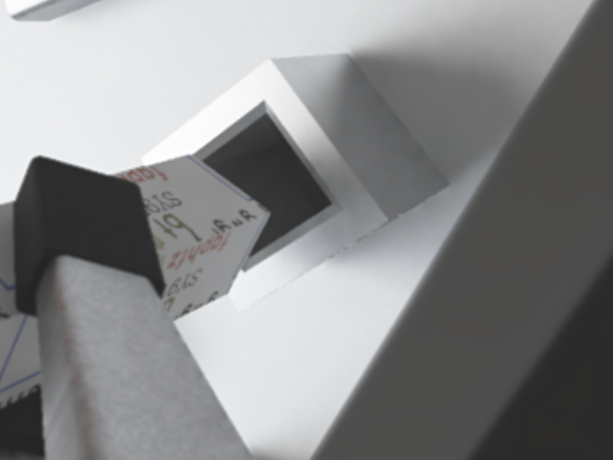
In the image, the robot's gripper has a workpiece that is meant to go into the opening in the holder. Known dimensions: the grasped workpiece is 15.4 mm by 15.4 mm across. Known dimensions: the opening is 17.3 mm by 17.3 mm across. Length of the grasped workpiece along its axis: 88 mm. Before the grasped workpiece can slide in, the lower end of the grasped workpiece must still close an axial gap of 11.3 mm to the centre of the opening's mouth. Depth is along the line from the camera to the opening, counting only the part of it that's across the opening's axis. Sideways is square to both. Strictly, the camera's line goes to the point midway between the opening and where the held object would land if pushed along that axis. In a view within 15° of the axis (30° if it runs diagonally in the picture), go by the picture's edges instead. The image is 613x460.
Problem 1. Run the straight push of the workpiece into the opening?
No. Swing the workpiece's tail end 6° toward the camera, pivoting on its tip. Twist it 24° clockwise, as seen from its tail end. Shift the workpiece 2.8 mm up in the image and 3.8 mm toward the camera. Then push it straight in.
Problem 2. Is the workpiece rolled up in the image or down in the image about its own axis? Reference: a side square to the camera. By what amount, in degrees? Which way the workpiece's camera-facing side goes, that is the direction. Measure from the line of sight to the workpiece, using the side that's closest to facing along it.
Up, 36°
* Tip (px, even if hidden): [210, 221]
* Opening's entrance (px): [254, 186]
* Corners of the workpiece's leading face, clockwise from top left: [192, 157], [268, 212], [228, 288], [158, 230]
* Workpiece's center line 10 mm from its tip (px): [174, 235]
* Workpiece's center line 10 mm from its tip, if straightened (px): [179, 233]
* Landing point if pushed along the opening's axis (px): [241, 210]
